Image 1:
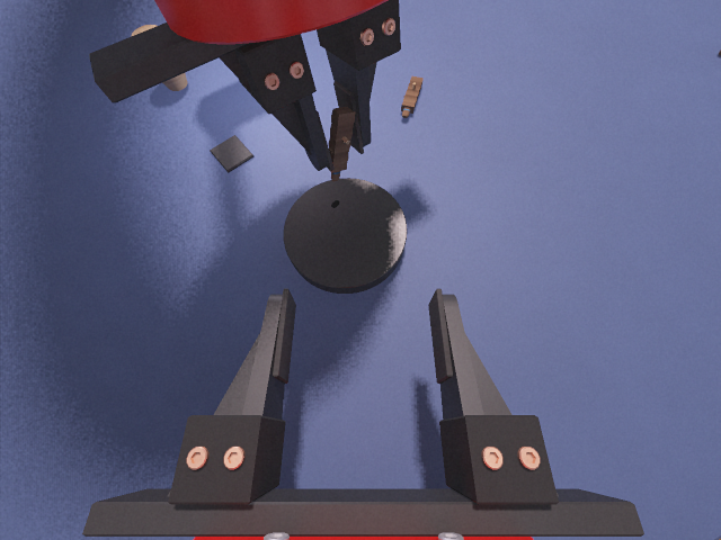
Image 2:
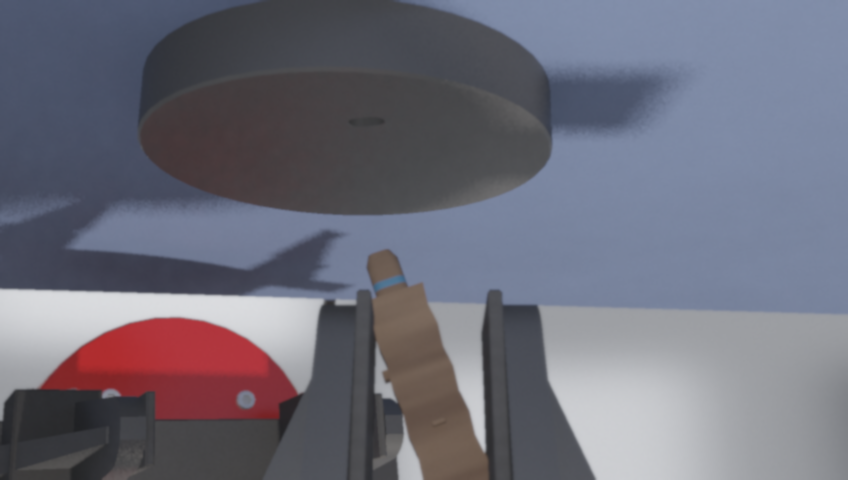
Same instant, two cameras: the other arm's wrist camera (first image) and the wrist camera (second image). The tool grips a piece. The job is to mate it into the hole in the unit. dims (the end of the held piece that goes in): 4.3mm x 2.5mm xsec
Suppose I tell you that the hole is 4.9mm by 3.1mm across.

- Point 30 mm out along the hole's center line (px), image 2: (362,345)
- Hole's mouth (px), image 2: (366,122)

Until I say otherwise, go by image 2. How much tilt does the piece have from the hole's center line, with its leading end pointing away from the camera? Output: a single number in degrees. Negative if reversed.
+9

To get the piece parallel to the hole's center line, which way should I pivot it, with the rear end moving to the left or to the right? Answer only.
Left

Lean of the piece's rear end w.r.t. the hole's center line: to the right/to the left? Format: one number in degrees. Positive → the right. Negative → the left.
+18
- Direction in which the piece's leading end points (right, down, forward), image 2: [-0.33, -0.87, 0.36]
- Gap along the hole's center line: 18 mm

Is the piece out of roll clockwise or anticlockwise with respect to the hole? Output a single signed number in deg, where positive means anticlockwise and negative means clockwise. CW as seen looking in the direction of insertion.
-16

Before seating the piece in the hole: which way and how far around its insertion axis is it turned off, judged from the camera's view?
clockwise 16°
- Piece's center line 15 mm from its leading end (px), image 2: (416,361)
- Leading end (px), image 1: (335,180)
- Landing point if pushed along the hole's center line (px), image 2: (380,122)
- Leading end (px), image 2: (378,253)
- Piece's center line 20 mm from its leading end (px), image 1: (340,139)
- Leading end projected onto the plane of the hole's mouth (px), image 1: (338,202)
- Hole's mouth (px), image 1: (335,204)
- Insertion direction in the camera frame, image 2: [0.00, -0.97, 0.25]

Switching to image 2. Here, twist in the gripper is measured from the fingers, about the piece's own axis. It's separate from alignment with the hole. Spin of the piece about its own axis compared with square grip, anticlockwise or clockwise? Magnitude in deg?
1 deg anticlockwise
